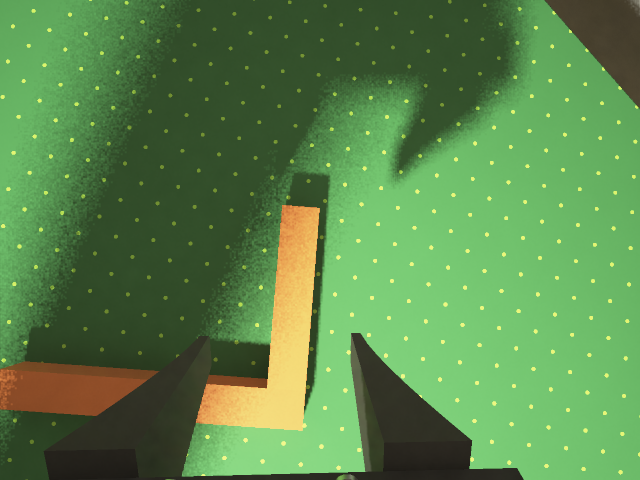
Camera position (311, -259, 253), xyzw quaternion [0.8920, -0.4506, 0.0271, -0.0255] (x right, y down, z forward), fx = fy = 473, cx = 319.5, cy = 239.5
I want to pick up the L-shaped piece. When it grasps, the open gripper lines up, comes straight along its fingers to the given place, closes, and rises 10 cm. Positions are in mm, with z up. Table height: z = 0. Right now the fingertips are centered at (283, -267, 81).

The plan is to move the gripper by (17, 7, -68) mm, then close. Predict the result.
It's held firmly, and lifts cleanly.

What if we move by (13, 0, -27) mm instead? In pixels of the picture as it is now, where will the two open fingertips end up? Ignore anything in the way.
(243, 313) and (363, 311)

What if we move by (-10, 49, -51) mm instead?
(136, 285) and (244, 284)

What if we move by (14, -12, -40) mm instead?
(268, 325) and (381, 323)
